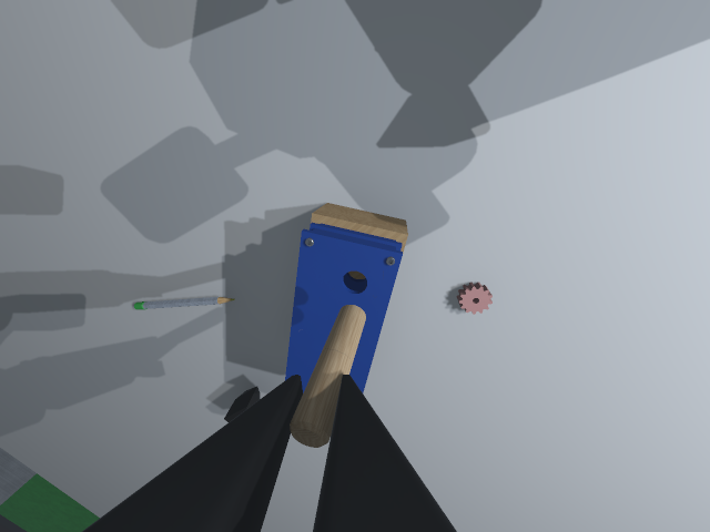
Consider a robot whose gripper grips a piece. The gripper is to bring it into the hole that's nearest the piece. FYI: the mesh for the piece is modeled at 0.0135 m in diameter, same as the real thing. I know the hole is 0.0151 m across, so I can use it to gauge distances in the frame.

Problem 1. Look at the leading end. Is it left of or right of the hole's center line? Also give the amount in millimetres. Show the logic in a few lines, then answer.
Leading end at (353, 313), hole at (354, 282)
Gap along the axis ≈ 27.9 mm
Pushed straight in, it lands at (360, 287)
Its miss has a component of 7.0 px right
Scale that way ≈ 1.7 px/mm
Offset = 7.0 / 1.7 = 4.1 mm
Final answer: Right, 4.1 mm
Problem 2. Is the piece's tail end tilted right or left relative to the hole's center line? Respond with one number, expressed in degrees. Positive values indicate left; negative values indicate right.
+3
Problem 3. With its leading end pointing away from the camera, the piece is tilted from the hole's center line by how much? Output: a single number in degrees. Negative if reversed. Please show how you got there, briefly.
If it were straight, the piece would be seen about 34° from end-on
It's seen about 44° from end-on
Its tail end leans 44 - 34 = 10° farther from the camera, so its leading end points closer to the camera
Final answer: -10
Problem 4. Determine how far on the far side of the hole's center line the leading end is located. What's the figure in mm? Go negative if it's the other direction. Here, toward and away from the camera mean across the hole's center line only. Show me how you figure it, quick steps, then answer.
Leading end at (353, 313), hole at (354, 282)
Gap along the axis ≈ 27.9 mm
Pushed straight in, it lands at (360, 287)
Its miss has a component of 3.3 px farther from the camera
Scale that way ≈ 1.5 px/mm
Offset = 3.3 / 1.5 = 2.2 mm
Final answer: +2.2
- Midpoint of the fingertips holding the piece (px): (322, 384)
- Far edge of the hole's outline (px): (351, 293)
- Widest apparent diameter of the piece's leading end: 22 px
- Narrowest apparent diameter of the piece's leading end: 16 px
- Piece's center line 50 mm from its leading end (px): (317, 410)
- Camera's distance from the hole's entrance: 15.6 cm
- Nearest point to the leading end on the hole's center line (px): (346, 307)
